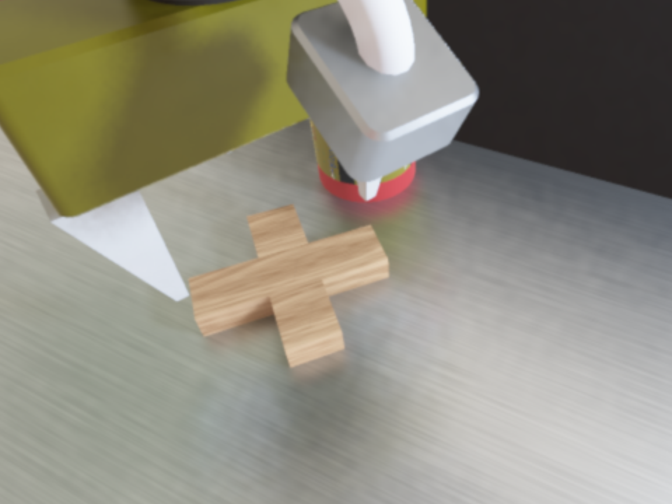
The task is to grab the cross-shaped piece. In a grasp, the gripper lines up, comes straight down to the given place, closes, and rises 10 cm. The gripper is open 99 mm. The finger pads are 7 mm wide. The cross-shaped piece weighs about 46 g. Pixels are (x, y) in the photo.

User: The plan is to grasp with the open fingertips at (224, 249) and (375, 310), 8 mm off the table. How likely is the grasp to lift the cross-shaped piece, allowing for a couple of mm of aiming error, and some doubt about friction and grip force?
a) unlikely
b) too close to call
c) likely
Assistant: c
